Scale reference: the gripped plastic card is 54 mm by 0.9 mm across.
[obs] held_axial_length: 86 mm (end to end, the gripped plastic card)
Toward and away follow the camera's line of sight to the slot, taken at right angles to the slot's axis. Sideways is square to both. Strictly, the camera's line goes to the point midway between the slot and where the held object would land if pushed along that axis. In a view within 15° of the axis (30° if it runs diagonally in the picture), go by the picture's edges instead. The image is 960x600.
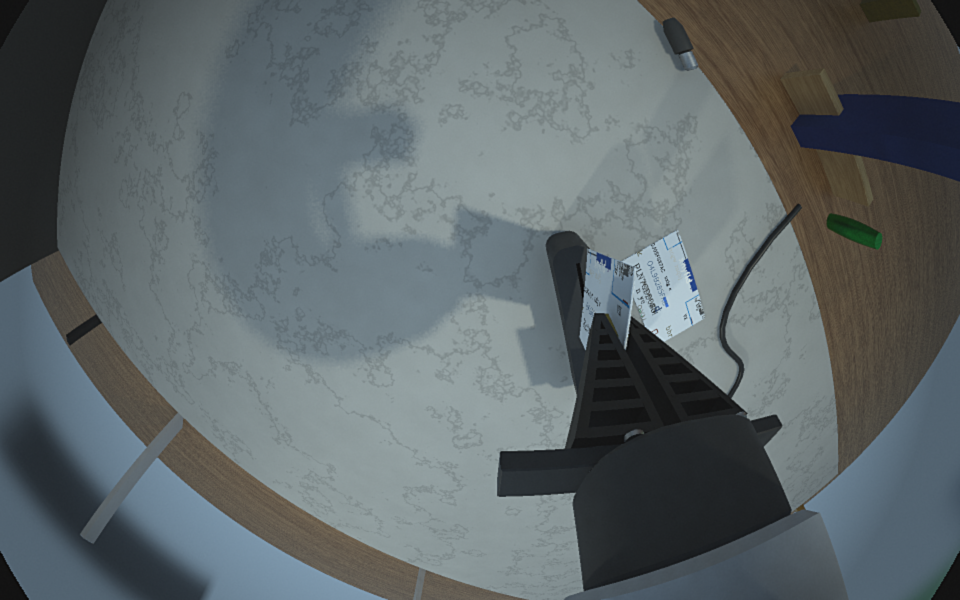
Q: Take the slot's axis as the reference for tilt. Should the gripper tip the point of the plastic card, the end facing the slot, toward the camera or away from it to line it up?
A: Toward the camera
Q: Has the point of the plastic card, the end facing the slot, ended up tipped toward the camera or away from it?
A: Away from it
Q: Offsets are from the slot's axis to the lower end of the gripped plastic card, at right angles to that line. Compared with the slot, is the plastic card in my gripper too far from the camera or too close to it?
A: It's too close to the camera.
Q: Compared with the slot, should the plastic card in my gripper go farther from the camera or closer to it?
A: It should go farther from the camera.
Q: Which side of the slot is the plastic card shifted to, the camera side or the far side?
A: The camera side, 11 mm.
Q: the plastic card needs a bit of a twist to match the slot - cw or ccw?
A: ccw
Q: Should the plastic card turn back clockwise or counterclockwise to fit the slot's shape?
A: counterclockwise
